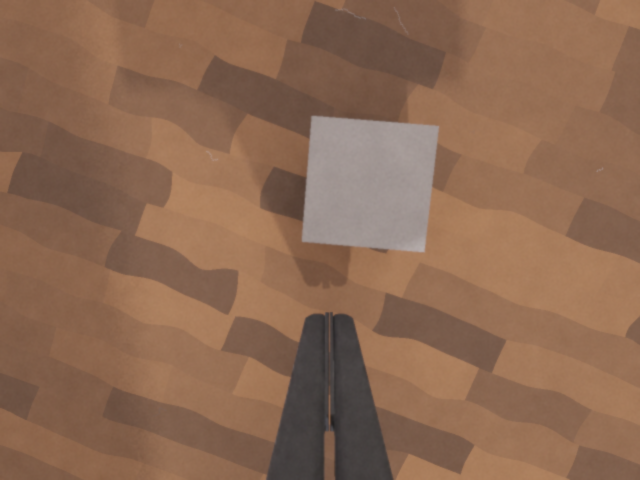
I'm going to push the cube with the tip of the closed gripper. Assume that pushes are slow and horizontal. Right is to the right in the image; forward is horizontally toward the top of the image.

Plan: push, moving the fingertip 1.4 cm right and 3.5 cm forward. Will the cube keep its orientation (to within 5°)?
No

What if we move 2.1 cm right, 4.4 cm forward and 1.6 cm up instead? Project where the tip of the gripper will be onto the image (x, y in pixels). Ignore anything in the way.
(418, 165)

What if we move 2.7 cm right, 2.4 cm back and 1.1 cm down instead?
(409, 379)
